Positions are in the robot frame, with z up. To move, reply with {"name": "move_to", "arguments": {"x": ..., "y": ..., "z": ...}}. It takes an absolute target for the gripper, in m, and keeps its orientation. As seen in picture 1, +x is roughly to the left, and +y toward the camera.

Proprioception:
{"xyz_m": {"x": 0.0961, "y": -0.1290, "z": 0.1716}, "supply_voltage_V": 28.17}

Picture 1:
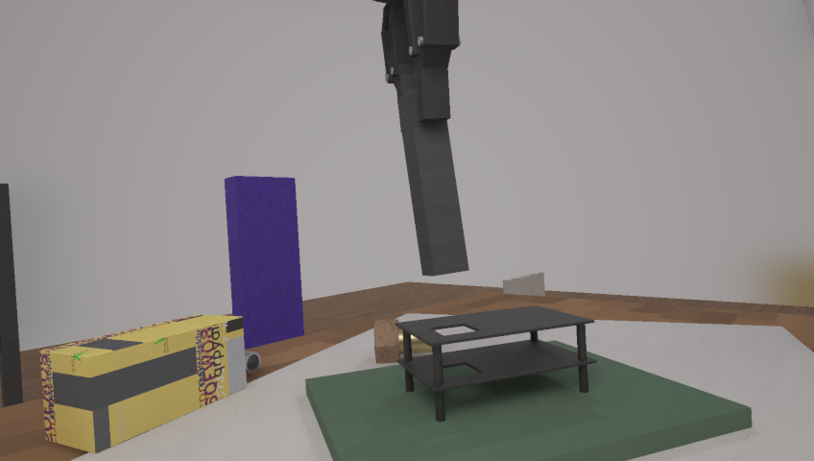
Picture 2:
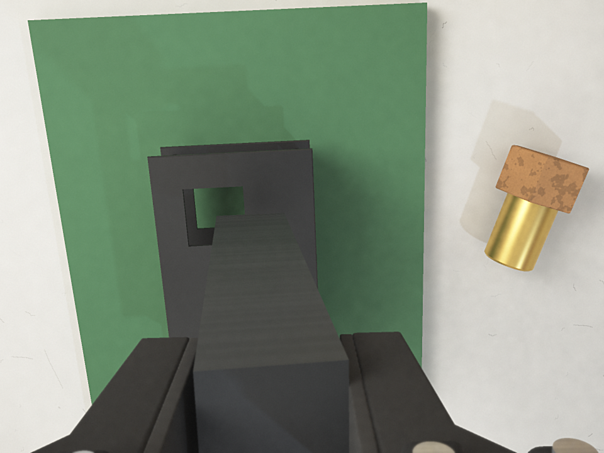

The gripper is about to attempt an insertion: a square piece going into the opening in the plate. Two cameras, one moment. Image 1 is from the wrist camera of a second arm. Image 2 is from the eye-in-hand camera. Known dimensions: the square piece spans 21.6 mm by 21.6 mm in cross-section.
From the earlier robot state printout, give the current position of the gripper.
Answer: {"x": 0.0961, "y": -0.1290, "z": 0.1716}

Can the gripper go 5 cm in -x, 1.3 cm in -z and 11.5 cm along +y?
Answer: {"name": "move_to", "arguments": {"x": 0.0461, "y": -0.0140, "z": 0.1586}}
